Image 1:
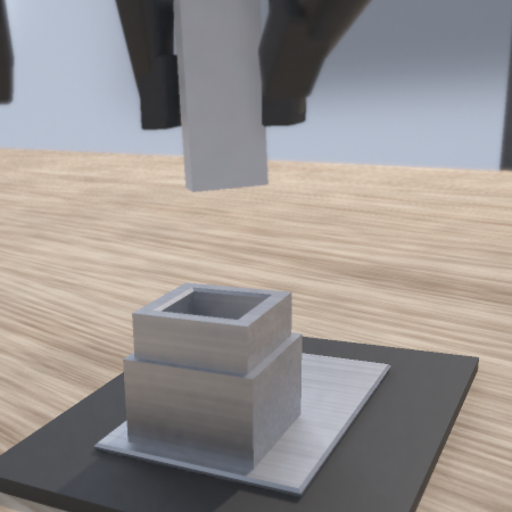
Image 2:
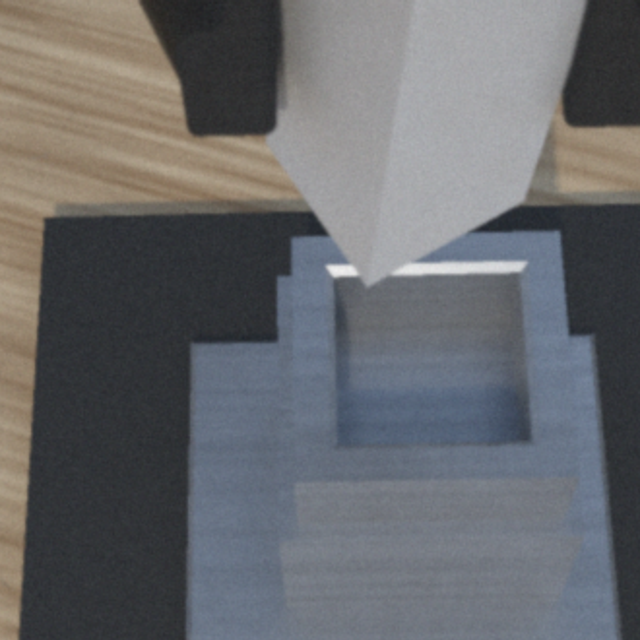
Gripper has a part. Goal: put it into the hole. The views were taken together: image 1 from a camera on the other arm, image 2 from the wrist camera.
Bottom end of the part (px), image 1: (225, 186)
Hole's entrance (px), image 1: (213, 302)
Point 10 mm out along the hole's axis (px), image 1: (212, 261)
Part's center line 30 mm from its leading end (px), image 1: (217, 43)
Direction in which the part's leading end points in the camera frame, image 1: [0.10, 0.97, 0.23]
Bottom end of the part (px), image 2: (394, 172)
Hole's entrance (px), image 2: (431, 352)
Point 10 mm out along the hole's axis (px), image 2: (436, 302)
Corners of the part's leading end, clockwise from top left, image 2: (266, 143), (420, 63), (523, 201), (366, 287)
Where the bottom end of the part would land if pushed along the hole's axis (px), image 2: (386, 333)
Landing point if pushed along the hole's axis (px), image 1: (227, 306)
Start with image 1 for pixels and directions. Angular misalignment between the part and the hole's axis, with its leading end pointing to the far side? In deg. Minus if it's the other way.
-4
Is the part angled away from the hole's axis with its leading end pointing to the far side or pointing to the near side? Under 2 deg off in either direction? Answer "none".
Near side
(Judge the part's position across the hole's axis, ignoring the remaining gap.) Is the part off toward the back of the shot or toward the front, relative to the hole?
Toward the front
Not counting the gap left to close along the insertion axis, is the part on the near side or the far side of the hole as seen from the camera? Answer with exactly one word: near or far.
near
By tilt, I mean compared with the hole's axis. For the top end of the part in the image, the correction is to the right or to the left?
right
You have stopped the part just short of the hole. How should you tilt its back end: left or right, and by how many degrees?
Right, 2°
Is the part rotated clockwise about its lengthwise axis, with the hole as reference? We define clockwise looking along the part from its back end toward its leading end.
No
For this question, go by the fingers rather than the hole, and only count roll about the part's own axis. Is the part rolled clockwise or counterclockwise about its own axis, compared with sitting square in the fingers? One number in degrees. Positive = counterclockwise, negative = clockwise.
31
